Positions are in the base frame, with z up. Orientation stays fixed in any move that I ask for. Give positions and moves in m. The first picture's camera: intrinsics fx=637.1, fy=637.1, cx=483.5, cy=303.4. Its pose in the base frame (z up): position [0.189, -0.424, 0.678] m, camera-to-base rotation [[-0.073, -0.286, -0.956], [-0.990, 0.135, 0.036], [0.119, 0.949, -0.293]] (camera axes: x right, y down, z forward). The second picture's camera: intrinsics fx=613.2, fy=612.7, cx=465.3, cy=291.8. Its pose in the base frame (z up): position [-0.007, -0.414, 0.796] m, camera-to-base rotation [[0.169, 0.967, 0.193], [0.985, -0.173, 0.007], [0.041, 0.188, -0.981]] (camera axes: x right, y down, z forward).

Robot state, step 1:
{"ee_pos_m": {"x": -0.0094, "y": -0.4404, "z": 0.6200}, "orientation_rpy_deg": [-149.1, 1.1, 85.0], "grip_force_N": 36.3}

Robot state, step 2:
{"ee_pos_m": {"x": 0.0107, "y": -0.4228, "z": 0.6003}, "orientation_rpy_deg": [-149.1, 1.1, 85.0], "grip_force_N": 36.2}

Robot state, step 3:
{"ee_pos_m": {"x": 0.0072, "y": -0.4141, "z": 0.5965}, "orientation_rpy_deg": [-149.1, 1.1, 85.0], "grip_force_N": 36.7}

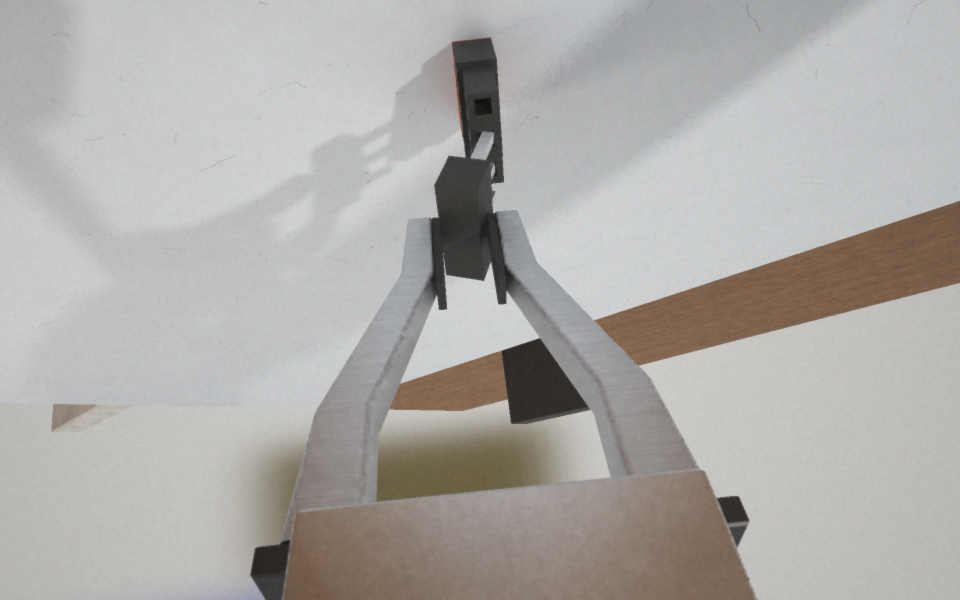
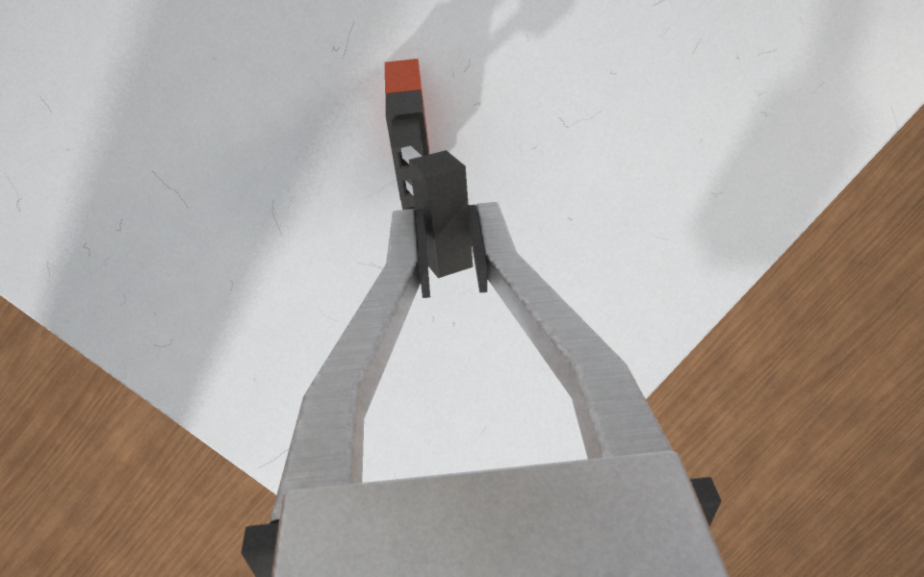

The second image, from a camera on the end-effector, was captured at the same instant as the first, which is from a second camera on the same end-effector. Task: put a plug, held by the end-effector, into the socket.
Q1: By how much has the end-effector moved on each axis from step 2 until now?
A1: {"x": -0.0035, "y": 0.0087, "z": -0.0038}
